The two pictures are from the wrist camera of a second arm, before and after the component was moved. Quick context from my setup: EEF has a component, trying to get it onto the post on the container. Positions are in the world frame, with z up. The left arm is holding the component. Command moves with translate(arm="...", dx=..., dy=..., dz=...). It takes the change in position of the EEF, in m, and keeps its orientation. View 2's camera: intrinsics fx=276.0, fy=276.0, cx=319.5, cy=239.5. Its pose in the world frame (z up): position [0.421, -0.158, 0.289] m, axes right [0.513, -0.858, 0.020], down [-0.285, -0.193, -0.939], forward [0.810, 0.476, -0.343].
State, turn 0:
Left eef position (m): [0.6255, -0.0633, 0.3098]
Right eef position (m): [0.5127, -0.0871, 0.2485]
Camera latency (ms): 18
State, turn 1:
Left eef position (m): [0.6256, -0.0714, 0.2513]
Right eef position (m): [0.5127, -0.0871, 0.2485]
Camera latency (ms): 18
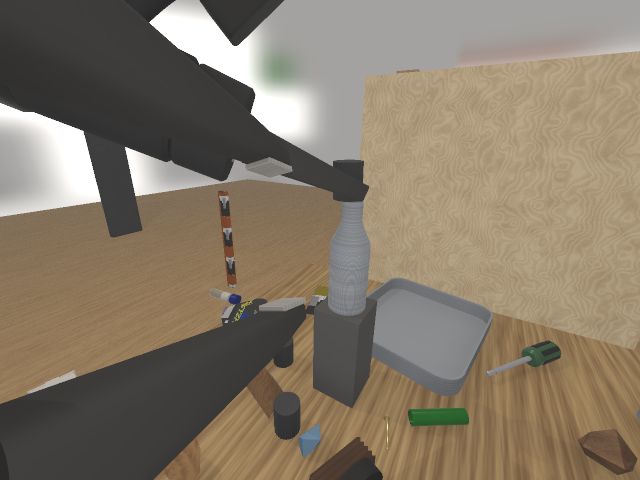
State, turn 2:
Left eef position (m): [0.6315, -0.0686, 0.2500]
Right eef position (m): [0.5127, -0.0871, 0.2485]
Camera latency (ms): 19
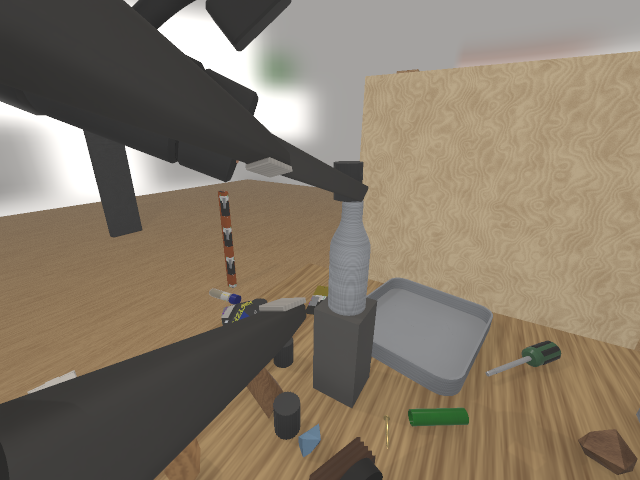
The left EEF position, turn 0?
[0.6255, -0.0633, 0.3098]
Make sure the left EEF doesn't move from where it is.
translate(arm="left", dx=0.0000, dy=0.0000, dz=0.0000)
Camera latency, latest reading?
19 ms
